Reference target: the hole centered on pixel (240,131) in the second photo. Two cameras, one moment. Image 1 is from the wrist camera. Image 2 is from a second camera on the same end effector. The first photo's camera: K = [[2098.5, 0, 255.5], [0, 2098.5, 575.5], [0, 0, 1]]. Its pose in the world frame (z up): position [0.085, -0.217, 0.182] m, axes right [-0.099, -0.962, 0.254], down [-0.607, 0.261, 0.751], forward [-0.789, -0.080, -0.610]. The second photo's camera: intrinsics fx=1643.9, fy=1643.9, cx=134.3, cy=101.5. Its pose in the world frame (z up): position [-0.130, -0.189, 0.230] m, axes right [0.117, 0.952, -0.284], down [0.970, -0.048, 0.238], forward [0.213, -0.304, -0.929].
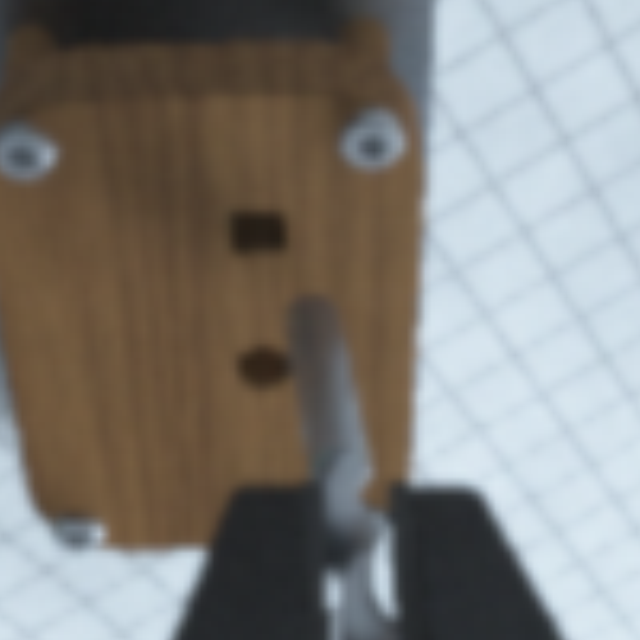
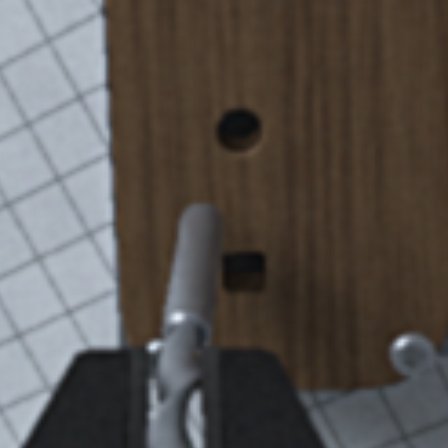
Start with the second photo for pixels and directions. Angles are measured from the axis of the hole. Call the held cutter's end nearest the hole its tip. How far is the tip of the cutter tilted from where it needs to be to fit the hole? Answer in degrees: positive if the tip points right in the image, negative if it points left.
+4°
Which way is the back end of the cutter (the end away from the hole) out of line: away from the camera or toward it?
Away from the camera
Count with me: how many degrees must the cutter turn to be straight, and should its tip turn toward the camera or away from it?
11 degrees, away from the camera.
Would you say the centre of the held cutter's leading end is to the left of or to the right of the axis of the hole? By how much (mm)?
Left, 4.9 mm
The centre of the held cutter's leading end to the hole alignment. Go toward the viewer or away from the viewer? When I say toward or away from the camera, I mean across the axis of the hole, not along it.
Toward
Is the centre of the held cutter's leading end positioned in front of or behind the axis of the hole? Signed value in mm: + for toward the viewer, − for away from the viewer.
-11.1
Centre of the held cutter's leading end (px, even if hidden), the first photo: (310, 313)
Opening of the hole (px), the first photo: (262, 368)
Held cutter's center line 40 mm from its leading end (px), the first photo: (355, 562)
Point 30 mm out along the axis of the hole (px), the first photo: (267, 587)
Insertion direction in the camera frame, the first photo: [-0.02, -0.78, 0.63]
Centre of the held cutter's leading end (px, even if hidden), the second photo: (203, 220)
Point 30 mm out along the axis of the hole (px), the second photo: (243, 199)
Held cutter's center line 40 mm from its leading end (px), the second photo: (177, 399)
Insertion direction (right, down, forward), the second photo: [0.05, -0.24, 0.97]
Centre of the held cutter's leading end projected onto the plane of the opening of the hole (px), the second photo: (203, 213)
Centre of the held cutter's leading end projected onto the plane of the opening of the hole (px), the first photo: (309, 292)
